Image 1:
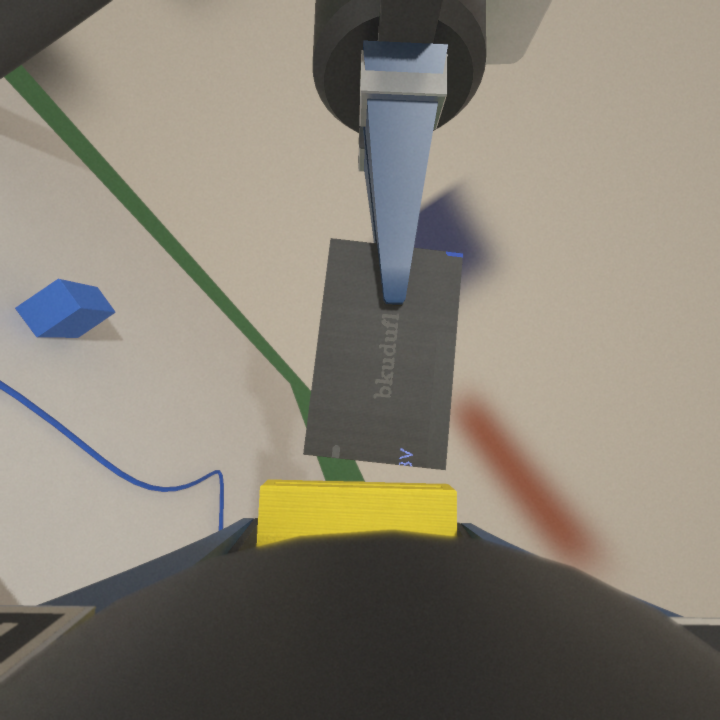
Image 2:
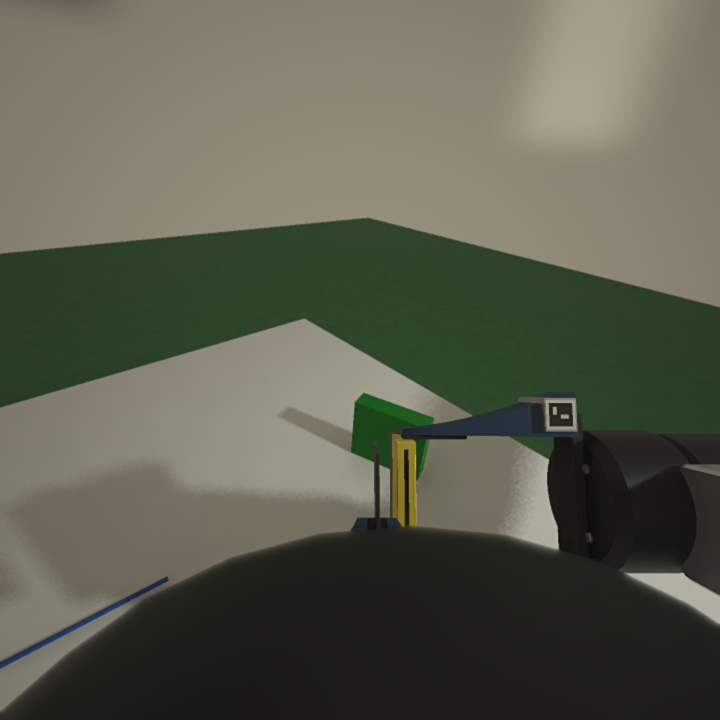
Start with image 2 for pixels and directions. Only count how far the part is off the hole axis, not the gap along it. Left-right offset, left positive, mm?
14.4 mm
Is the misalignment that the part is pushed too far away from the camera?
No
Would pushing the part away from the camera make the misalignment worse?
No
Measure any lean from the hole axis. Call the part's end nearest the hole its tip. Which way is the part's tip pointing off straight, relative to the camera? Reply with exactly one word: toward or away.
away
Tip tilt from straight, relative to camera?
5° away from the camera.
